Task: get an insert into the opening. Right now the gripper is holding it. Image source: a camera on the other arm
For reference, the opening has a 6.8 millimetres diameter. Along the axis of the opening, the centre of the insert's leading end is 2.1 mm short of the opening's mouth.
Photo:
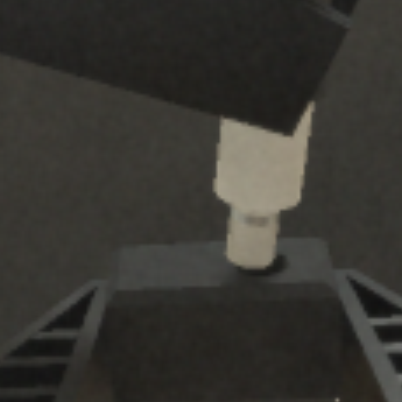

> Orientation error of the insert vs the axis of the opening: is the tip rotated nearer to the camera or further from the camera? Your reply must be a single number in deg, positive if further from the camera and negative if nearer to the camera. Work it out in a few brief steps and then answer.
Tip at (249, 257)
10 mm back along its center line: (258, 185)
If it were straight, that would be at (246, 184)
The difference has a component of 0.6 px nearer to the camera
At about 3.19 px/mm, that's 0.6 / 3.19 = 0.2 mm
Its rear end leans asin(0.2 / 10) = 1° that way, so its tip points further from the camera
Final answer: 1
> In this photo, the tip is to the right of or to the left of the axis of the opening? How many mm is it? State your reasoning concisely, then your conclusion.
Tip at (249, 257), opening at (261, 263)
Gap along the axis ≈ 2.1 mm
Pushed straight in, it lands at (250, 272)
Its miss has a component of 11.5 px to the left
Scale that way ≈ 7.92 px/mm
Offset = 11.5 / 7.92 = 1.5 mm
Final answer: 1.5 mm left
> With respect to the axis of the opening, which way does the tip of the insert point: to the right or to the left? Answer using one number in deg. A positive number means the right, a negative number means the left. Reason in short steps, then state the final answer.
Tip at (249, 257)
10 mm back along its center line: (258, 185)
If it were straight, that would be at (246, 184)
The difference has a component of 11.8 px to the right
At about 8.26 px/mm, that's 11.8 / 8.26 = 1.4 mm
Its rear end leans asin(1.4 / 10) = 8° that way, so its tip points to the left
Final answer: -8
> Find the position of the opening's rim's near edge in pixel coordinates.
(261, 275)
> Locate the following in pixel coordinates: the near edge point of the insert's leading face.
(249, 268)
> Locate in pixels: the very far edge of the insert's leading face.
(249, 246)
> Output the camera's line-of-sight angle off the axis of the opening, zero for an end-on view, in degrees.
63
